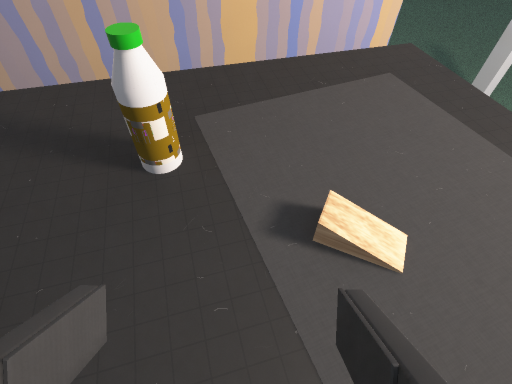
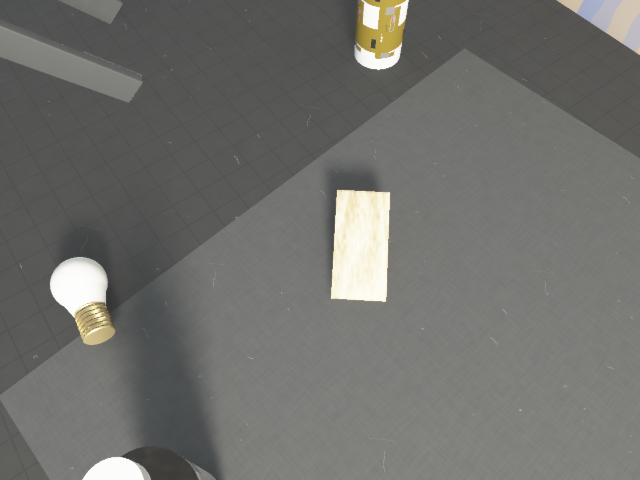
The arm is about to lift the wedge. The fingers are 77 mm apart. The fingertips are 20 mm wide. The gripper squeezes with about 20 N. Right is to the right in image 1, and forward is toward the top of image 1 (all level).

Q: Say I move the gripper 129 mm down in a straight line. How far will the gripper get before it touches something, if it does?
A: All the way
